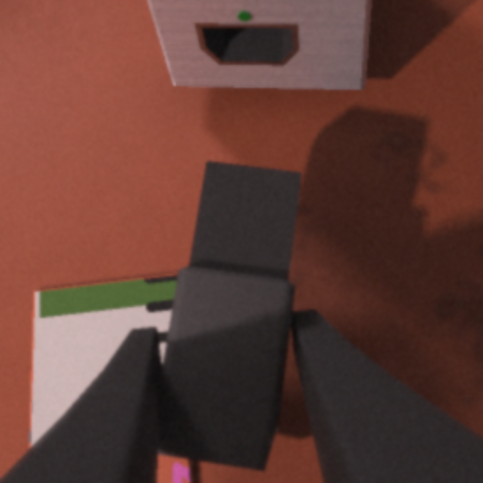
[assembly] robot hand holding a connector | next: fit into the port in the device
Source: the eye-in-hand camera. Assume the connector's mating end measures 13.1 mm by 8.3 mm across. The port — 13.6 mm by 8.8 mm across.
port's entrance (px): (248, 44)
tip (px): (254, 175)
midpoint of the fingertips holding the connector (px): (225, 337)
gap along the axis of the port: 22.1 mm
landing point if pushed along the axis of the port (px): (266, 47)
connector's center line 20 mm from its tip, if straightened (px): (242, 312)
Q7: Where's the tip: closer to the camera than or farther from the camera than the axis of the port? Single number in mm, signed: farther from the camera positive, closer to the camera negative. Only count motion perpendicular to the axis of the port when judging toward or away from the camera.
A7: +0.3
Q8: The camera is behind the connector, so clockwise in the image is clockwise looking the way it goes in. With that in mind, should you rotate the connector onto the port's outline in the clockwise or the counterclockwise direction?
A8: Rotate it in the counterclockwise direction.
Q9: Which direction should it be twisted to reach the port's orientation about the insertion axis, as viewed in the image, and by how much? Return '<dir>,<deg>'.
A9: counterclockwise,4.5
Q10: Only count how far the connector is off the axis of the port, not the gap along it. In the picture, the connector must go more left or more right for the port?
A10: More left
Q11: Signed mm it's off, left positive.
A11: -2.7 mm
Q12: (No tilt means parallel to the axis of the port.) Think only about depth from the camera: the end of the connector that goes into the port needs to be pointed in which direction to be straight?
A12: Away from the camera
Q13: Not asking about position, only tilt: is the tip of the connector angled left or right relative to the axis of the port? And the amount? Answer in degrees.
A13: 2.8° right
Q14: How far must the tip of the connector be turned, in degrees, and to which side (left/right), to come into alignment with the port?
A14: 2.8 degrees, left
